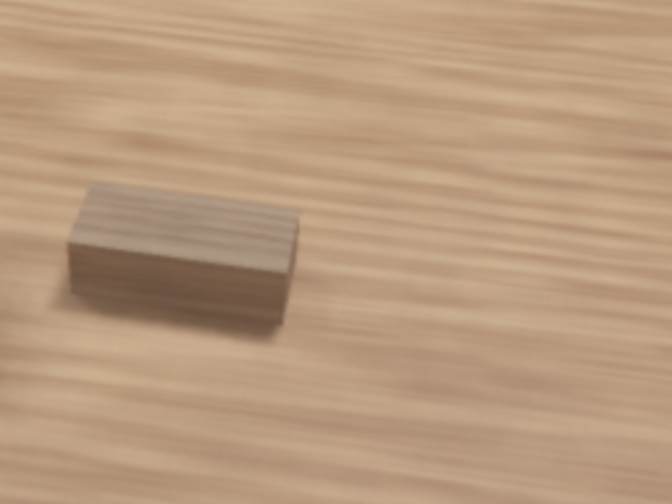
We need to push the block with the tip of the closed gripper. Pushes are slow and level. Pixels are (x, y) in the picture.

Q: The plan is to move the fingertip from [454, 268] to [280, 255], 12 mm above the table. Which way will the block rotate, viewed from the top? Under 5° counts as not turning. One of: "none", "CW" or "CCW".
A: none
